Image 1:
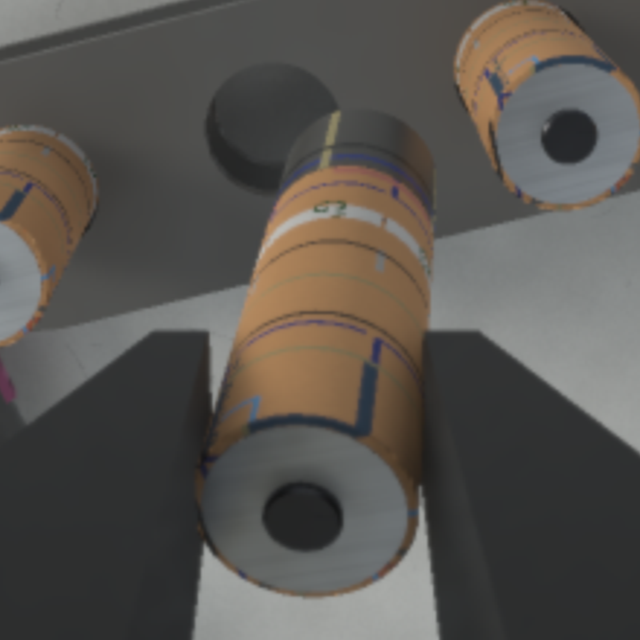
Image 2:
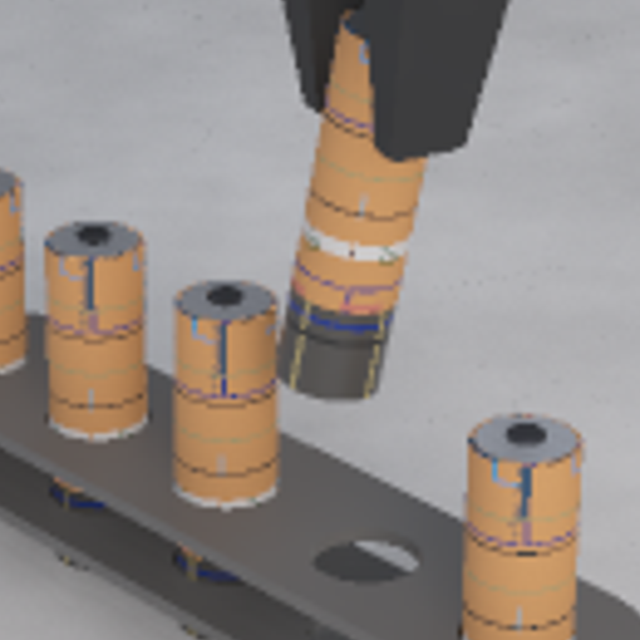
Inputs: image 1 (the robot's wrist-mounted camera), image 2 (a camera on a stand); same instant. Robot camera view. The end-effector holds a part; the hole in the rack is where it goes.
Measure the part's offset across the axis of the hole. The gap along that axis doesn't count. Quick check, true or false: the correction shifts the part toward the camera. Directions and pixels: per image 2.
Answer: True

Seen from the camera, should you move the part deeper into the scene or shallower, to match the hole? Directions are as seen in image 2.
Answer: Shallower

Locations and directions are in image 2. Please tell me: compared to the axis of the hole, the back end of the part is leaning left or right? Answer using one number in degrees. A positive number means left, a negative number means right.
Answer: -9

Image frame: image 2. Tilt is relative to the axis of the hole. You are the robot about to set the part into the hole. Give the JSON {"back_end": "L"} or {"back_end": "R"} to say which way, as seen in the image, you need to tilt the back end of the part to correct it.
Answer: {"back_end": "L"}

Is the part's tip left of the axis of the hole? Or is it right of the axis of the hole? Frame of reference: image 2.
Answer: Left

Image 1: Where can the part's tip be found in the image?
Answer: (360,179)

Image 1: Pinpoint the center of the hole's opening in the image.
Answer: (273,130)

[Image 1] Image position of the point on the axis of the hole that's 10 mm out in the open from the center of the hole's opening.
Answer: (271,149)

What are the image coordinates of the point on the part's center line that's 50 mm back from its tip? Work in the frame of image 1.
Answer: (321,408)

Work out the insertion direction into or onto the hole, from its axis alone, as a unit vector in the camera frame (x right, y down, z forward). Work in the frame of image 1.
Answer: [-0.02, -0.38, 0.93]

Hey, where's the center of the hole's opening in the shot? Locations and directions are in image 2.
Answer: (365,555)

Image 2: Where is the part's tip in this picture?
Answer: (326,377)

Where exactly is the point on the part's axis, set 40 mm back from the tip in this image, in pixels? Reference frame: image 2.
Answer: (369,166)

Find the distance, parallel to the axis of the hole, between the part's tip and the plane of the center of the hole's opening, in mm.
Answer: 29.6 mm

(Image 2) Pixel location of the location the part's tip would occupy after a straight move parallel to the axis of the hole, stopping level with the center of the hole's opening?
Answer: (324,529)

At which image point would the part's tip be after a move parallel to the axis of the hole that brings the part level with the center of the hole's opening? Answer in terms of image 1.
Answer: (354,119)

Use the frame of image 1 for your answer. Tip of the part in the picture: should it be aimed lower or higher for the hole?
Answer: lower

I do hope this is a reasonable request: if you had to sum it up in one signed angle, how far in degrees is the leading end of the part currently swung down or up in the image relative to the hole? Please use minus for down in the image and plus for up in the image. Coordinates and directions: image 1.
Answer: +8°
